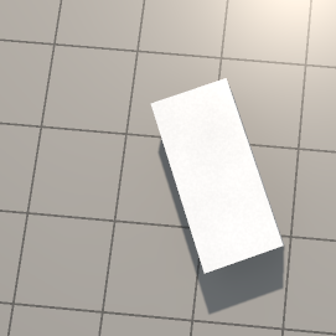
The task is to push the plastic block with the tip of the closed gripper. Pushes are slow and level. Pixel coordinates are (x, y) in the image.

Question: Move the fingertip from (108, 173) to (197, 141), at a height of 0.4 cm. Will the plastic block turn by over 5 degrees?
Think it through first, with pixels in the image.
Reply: In the image, it goes mostly right.
The center of mass is at (219, 176).
The push's line passes above the center of mass.
Pushing right, above the center of mass, turns it clockwise.
Answer: Yes
